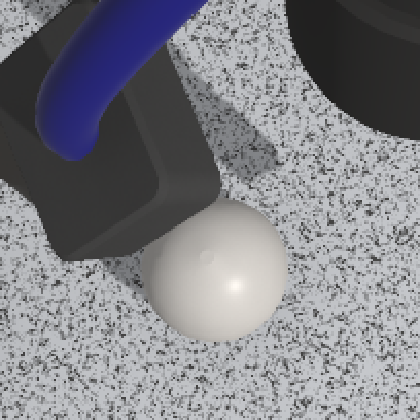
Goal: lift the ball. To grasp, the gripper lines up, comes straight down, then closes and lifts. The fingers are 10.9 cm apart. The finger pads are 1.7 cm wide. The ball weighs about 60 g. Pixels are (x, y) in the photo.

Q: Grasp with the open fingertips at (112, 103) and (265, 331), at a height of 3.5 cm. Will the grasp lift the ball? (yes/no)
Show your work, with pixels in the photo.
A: Way in: clear.
The fingers overlap it by 2.3 cm from their tips.
Width at the pads: 5.5 cm
Once gripped, the pads press on it about 10° from head-on.
Weight: about 60 g
Center of mass: (215, 269), 0.3 cm horizontally from the middle of where it's gripped
The pads can hold that.
Answer: yes
